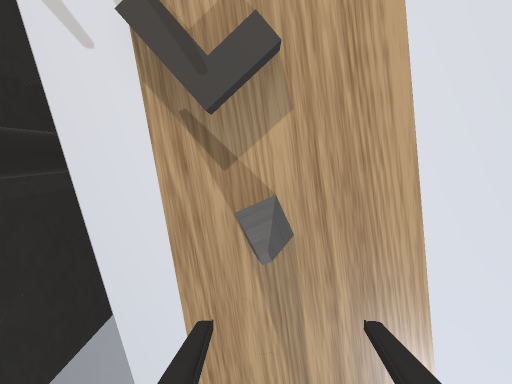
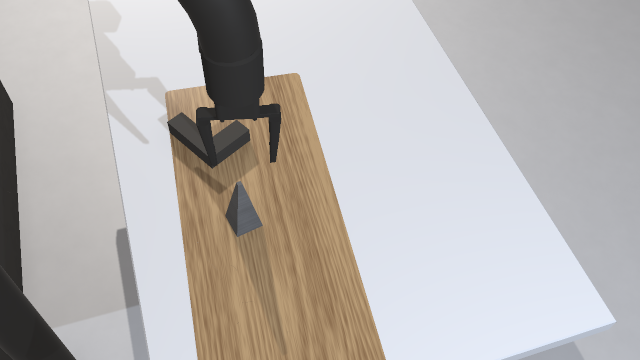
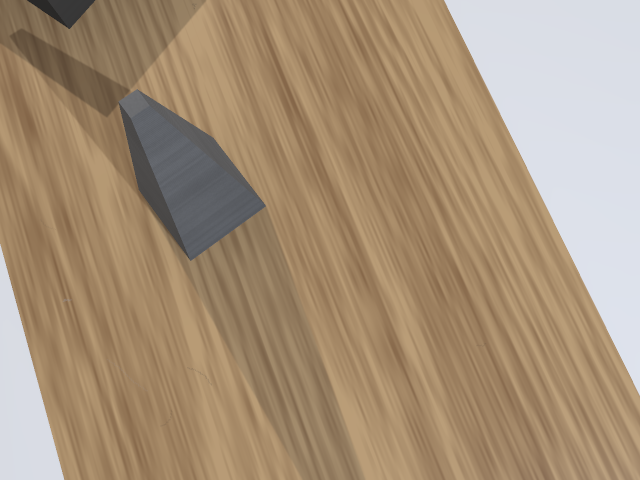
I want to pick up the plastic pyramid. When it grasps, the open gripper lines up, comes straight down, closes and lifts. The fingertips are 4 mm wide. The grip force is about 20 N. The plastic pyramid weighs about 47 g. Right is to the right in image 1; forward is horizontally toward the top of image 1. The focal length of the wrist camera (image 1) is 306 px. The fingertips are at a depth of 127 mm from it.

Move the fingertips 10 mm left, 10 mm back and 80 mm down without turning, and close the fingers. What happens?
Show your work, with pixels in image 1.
Open fingertips: (218, 272) and (310, 272)
Their height above the table: 61 mm
Way in: clear.
Between the pads: nothing. They close 7 mm to the side of it.
Answer: The fingers miss it, and close on air.
